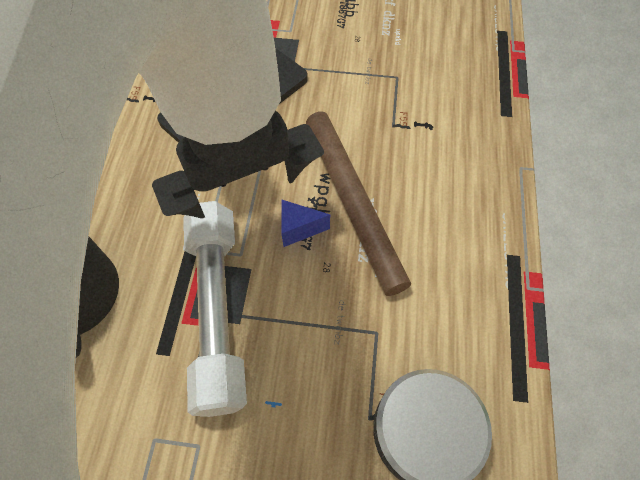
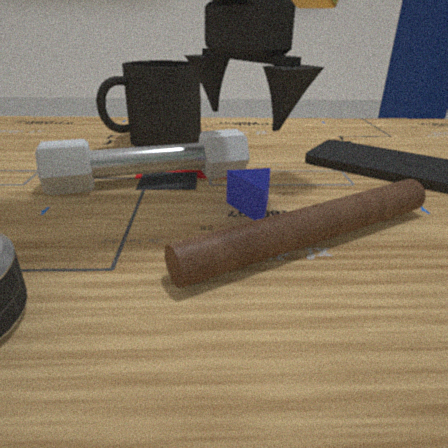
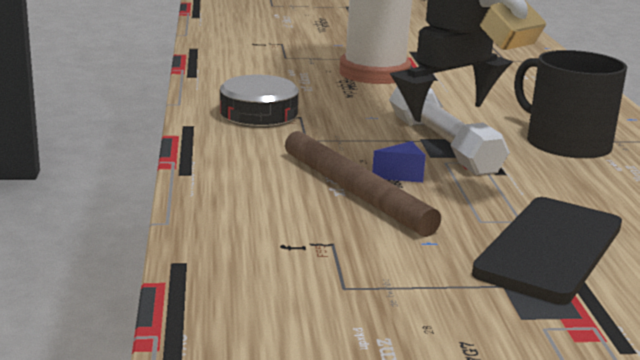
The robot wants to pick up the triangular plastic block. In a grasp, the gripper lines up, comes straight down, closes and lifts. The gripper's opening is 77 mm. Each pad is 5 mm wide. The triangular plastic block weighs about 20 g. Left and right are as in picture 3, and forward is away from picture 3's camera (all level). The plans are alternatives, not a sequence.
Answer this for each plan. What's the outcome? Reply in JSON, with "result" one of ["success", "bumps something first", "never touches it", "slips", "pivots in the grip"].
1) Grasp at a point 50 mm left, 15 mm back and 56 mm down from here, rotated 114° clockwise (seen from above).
{"result": "success"}
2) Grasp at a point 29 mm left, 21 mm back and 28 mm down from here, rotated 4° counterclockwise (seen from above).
{"result": "never touches it"}
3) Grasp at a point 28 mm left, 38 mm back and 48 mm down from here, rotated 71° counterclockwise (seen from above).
{"result": "bumps something first"}
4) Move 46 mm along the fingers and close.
{"result": "bumps something first"}
